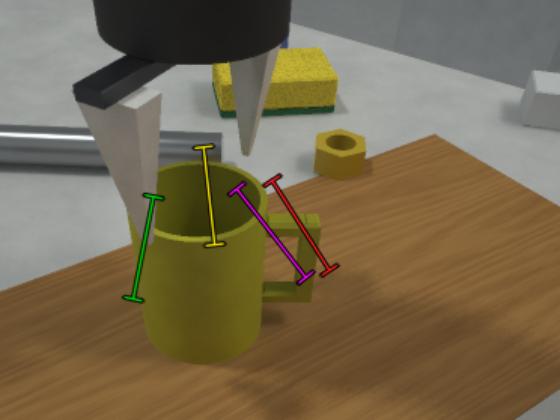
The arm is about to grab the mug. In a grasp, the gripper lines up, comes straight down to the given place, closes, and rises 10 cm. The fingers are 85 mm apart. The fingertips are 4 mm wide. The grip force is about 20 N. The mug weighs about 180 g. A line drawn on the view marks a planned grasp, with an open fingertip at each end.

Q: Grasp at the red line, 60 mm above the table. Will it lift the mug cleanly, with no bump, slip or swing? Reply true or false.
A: true
